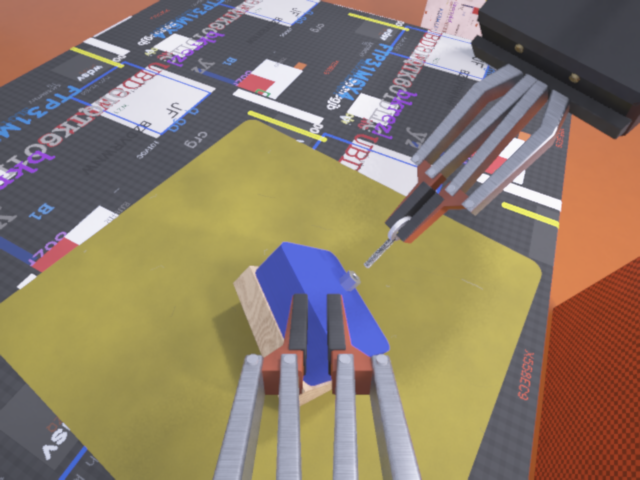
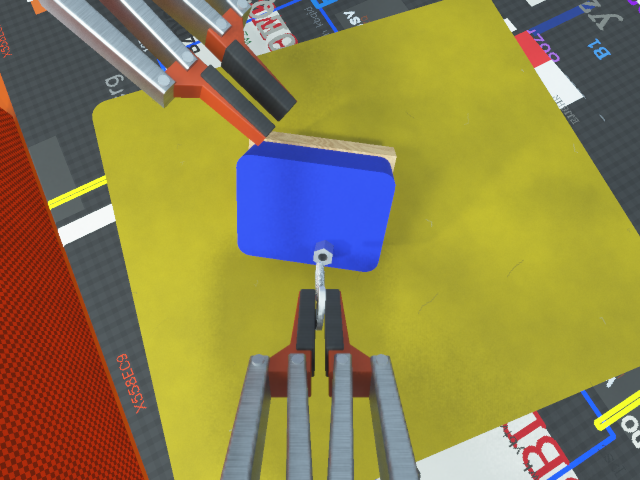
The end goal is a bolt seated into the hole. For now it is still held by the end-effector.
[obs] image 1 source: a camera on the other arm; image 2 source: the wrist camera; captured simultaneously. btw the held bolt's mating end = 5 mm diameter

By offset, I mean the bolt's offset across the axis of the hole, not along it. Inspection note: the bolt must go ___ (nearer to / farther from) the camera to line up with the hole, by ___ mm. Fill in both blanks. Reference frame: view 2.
Farther from, 4 mm
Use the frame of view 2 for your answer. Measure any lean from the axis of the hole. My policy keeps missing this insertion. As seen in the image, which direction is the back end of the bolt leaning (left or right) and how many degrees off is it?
Right, 6 degrees
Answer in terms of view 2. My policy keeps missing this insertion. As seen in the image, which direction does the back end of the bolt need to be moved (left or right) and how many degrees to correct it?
Left, 6 degrees
